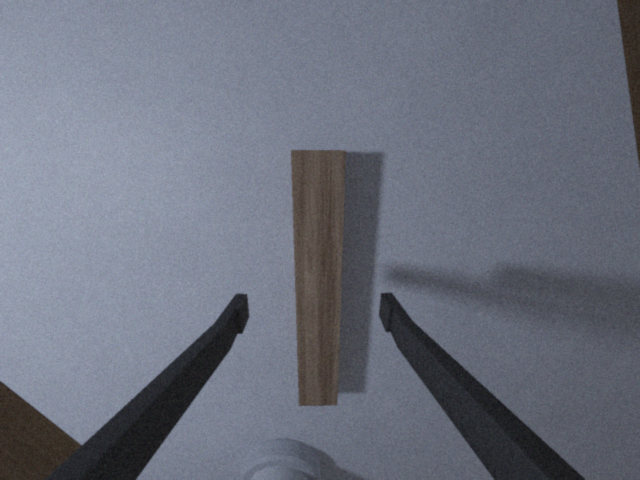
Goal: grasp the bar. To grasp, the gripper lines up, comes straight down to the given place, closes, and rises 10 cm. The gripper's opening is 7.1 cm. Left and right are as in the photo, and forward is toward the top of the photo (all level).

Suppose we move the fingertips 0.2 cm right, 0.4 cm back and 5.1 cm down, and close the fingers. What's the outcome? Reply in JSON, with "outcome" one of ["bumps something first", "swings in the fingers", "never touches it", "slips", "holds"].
{"outcome": "never touches it"}
